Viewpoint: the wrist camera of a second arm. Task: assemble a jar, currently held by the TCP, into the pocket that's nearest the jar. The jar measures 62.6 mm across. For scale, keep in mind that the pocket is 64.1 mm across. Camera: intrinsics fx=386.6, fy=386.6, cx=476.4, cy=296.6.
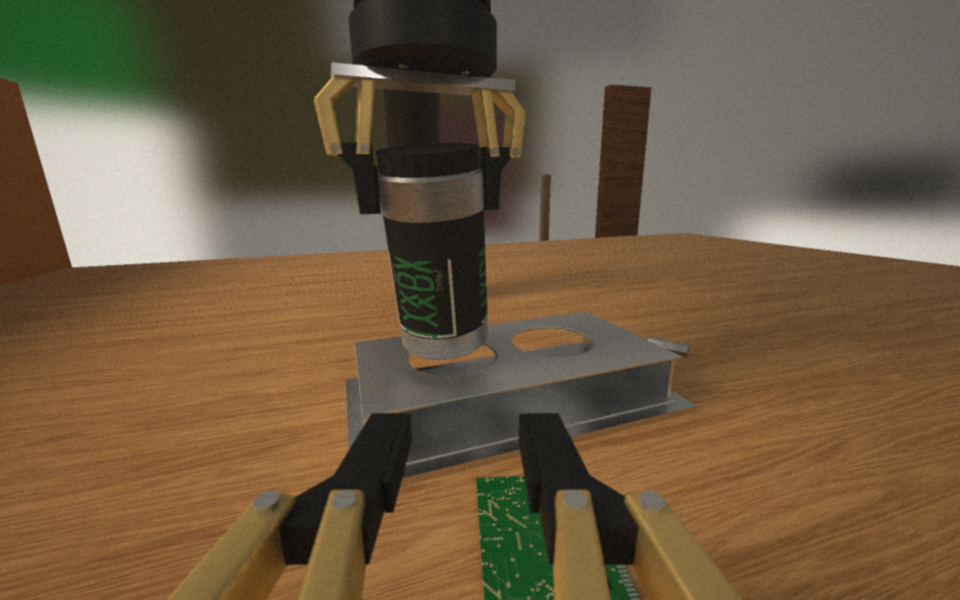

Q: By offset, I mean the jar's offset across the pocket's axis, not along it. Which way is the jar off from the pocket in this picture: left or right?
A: left

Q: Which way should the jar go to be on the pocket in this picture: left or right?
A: right

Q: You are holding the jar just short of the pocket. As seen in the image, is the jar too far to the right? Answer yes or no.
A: No

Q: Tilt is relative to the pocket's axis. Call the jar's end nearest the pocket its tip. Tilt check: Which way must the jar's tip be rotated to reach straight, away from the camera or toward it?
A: The tip must be rotated 11° toward the camera.

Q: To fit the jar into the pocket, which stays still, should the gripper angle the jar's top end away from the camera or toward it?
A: Angle the top end 11 degrees away from the camera.

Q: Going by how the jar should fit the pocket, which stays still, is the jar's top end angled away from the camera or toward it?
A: The top end is angled 11 degrees toward the camera.

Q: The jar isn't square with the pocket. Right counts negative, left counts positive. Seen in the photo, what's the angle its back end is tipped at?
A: 3°
